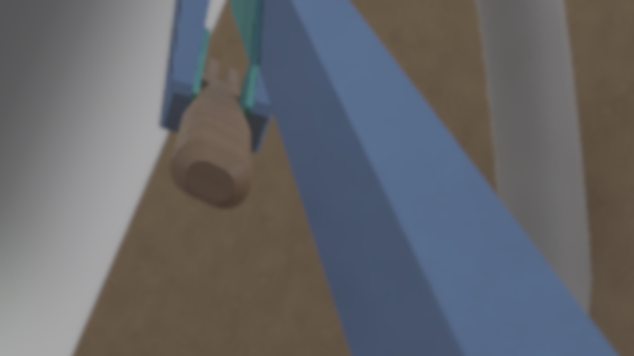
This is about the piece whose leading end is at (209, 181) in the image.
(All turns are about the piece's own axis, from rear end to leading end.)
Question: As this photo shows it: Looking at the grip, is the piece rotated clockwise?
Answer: Yes
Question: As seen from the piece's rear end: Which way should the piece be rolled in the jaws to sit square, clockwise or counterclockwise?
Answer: Clockwise
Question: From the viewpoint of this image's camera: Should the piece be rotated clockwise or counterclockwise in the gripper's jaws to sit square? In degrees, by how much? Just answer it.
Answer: Counterclockwise, 11°
